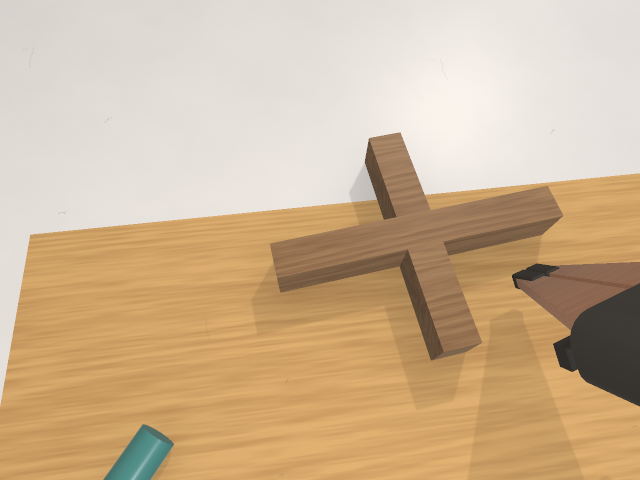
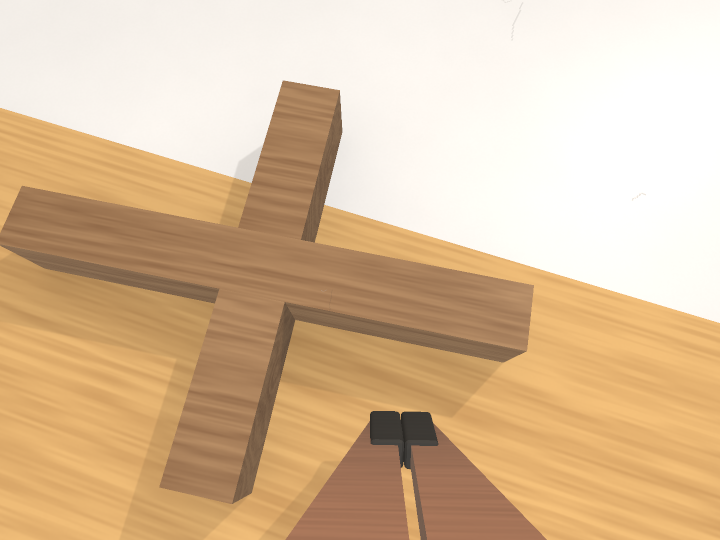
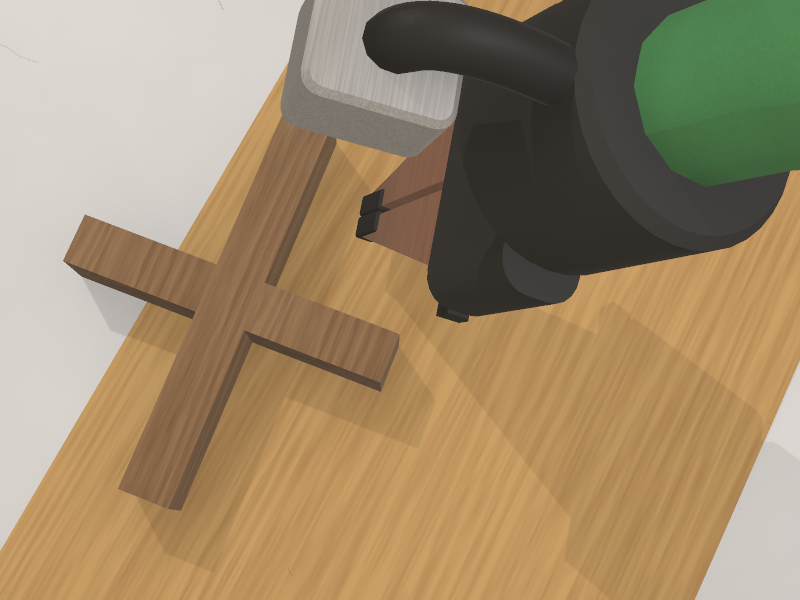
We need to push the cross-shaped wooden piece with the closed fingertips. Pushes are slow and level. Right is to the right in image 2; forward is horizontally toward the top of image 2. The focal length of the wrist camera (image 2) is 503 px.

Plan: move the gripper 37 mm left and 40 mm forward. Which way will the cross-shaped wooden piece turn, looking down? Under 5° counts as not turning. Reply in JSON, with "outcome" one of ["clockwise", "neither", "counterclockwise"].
{"outcome": "neither"}
